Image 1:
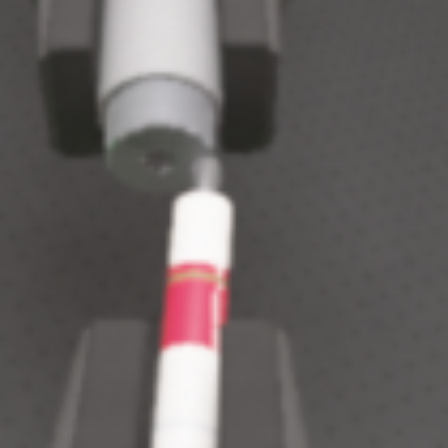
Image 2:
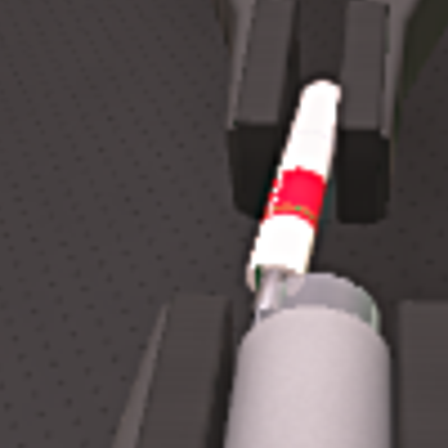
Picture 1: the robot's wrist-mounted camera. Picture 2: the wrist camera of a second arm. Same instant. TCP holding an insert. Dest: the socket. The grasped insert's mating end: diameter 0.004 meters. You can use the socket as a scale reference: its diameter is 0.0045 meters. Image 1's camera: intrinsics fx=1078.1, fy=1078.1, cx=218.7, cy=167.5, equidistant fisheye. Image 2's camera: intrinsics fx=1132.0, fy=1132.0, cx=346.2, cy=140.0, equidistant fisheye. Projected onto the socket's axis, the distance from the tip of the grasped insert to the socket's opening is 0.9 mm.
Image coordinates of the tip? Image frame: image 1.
(206, 165)
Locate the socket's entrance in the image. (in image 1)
(160, 161)
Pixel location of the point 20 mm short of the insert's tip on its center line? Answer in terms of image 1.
(197, 276)
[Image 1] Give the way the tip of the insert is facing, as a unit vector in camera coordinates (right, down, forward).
[0.05, -0.75, 0.66]
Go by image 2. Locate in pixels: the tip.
(265, 317)
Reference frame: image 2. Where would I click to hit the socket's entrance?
(317, 321)
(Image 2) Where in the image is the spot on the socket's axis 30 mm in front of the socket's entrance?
(325, 197)
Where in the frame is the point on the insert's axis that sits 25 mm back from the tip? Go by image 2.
(293, 212)
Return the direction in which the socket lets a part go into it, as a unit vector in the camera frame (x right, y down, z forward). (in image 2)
[-0.02, 0.50, -0.87]
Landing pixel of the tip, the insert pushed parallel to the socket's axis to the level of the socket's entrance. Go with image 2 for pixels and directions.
(264, 321)
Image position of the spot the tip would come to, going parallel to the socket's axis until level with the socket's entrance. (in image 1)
(206, 161)
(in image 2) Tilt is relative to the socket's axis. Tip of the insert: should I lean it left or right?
Right.
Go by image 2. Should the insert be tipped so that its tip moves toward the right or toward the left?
Its tip should move toward the right.
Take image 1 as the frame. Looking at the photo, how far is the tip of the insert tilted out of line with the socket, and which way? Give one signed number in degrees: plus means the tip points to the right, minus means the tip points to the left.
5°
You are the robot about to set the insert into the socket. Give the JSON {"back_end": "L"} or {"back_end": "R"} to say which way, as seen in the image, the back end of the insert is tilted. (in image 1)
{"back_end": "L"}
